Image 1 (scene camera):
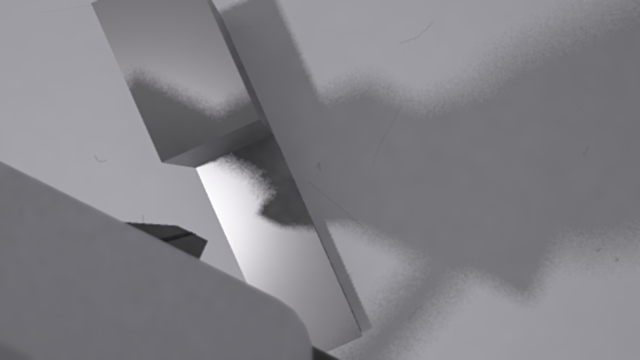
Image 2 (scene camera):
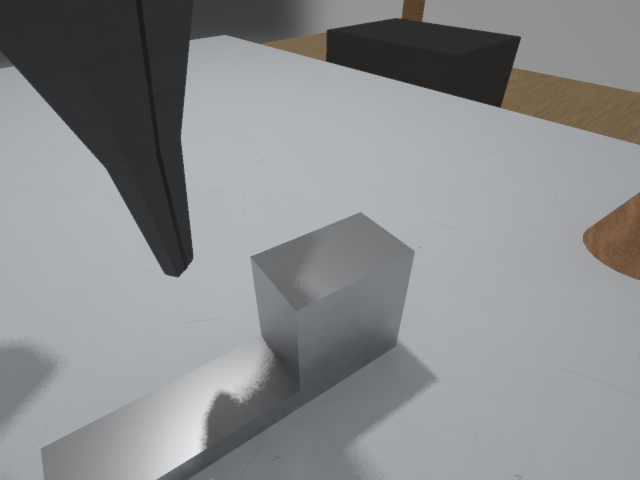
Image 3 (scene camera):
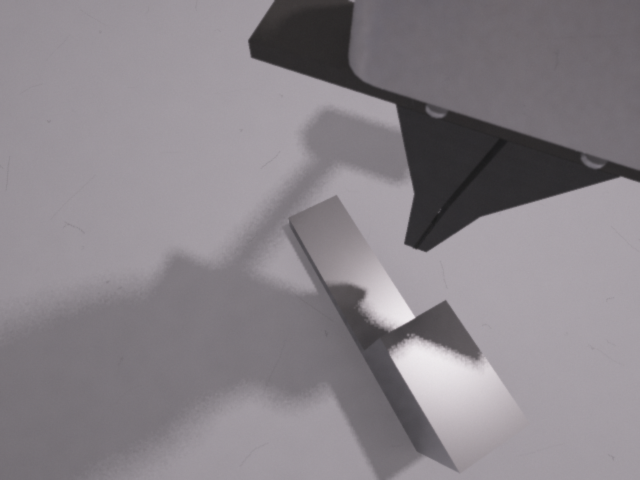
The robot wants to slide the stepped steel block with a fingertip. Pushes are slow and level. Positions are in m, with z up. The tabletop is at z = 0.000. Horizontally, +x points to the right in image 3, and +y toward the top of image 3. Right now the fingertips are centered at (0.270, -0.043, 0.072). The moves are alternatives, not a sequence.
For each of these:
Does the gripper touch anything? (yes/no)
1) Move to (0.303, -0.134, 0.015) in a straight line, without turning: yes
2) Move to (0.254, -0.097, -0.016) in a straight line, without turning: yes
